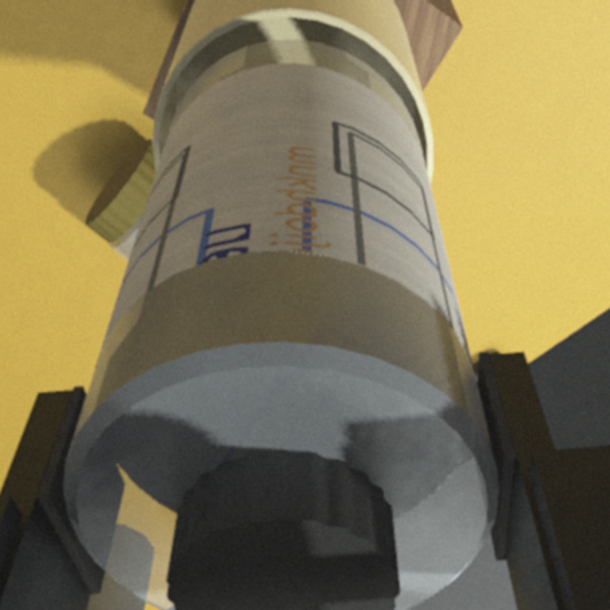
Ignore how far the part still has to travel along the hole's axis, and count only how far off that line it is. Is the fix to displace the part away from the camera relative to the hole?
Yes
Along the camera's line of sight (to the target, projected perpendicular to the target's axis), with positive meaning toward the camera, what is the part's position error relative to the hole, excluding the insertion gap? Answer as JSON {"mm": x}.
{"mm": 0.7}
